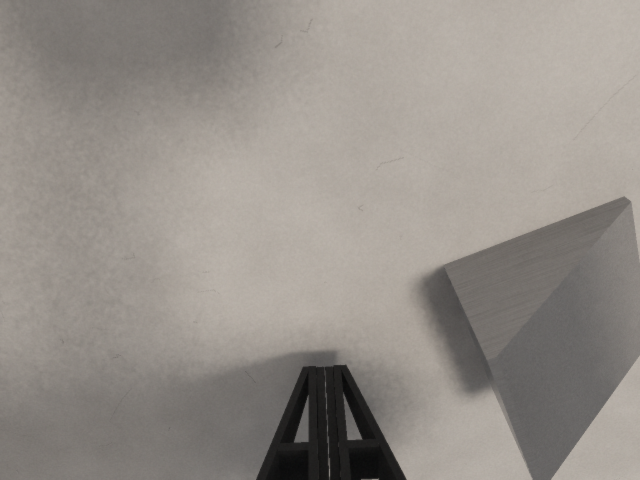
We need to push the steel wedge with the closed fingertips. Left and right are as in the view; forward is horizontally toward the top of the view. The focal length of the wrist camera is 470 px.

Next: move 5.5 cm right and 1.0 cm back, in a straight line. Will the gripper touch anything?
Yes.
